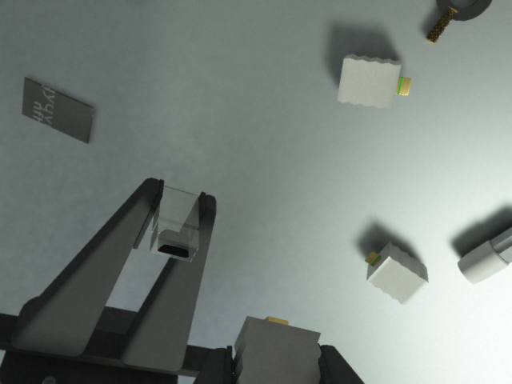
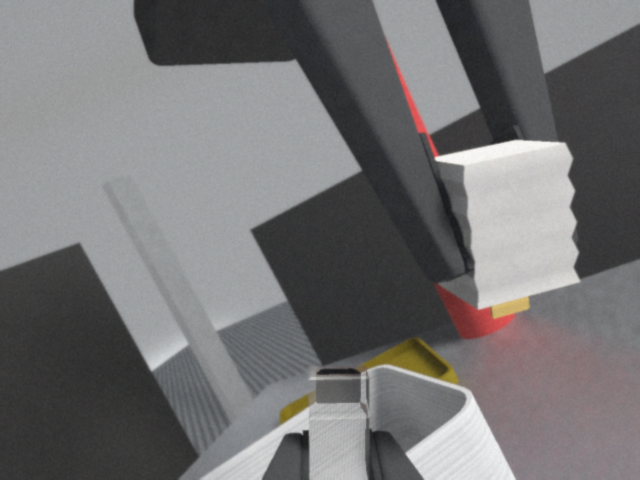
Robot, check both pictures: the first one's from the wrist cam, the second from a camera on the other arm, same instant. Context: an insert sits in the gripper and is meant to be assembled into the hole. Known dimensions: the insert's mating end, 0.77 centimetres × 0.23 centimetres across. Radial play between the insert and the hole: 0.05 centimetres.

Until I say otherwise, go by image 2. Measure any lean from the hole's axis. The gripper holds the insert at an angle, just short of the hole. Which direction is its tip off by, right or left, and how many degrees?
Right, 8 degrees
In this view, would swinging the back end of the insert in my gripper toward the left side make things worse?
Yes
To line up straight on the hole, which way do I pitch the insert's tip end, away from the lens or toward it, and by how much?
Toward the lens, 8°
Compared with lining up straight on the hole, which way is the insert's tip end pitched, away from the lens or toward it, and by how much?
Away from the lens, 8°
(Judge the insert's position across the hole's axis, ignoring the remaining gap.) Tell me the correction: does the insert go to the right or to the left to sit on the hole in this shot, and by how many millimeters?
To the left, 32 millimeters
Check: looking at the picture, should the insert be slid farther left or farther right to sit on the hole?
Farther left
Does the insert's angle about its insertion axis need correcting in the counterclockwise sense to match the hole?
No.
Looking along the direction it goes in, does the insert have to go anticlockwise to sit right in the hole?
No
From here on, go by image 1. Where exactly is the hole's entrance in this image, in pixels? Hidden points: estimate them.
[174, 250]
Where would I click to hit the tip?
[277, 320]
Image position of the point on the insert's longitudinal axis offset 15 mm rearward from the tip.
[273, 372]
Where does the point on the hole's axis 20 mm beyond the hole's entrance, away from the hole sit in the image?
[171, 313]
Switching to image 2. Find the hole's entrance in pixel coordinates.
[338, 371]
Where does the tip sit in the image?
[508, 311]
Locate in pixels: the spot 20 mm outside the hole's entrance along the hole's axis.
[337, 270]
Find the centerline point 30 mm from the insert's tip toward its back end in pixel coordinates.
[492, 152]
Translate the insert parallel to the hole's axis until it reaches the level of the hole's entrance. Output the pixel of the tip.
[505, 376]
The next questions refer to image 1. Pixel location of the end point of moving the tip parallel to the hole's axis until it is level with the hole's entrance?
[271, 284]
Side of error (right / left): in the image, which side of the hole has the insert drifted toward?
Right
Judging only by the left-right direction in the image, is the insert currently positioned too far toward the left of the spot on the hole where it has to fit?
No
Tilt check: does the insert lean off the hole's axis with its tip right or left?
Right
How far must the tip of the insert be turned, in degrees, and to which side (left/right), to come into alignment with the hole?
12 degrees, left
